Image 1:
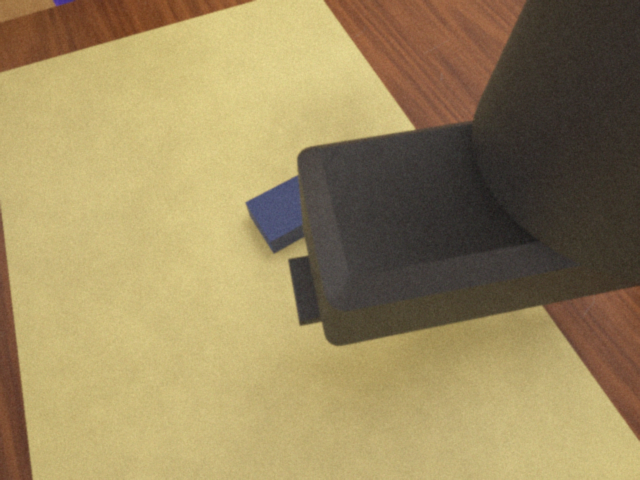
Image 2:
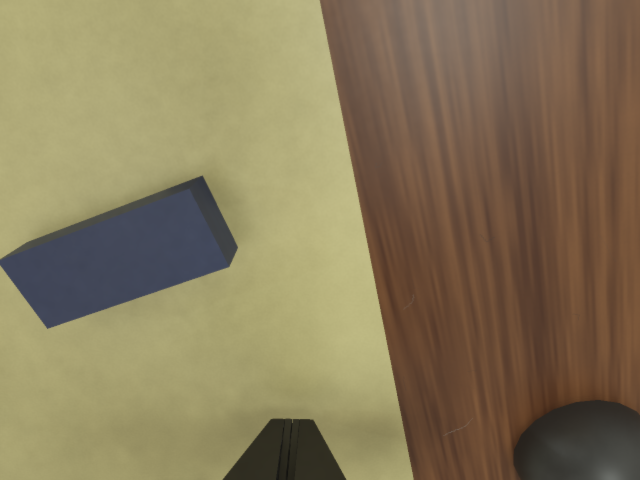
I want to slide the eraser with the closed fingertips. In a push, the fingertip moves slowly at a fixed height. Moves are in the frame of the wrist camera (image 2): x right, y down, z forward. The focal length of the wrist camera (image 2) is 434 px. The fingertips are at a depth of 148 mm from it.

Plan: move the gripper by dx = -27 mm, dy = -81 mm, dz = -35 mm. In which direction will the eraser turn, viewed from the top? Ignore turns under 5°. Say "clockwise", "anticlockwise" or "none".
anticlockwise

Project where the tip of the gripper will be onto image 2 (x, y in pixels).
(179, 167)

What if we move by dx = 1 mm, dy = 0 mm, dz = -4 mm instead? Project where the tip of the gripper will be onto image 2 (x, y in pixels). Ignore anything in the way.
(295, 428)
